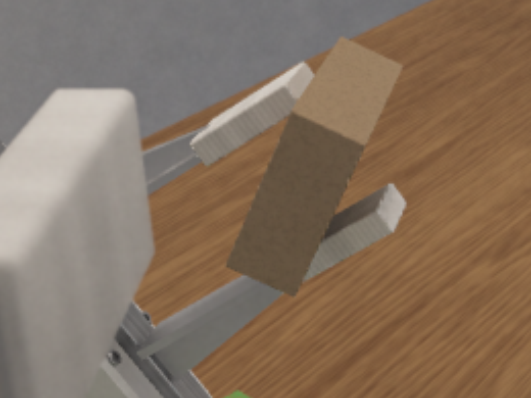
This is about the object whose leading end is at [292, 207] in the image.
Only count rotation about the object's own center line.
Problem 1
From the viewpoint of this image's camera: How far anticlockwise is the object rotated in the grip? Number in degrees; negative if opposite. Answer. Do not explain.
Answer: 31

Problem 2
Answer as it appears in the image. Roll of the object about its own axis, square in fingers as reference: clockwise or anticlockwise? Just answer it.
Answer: anticlockwise
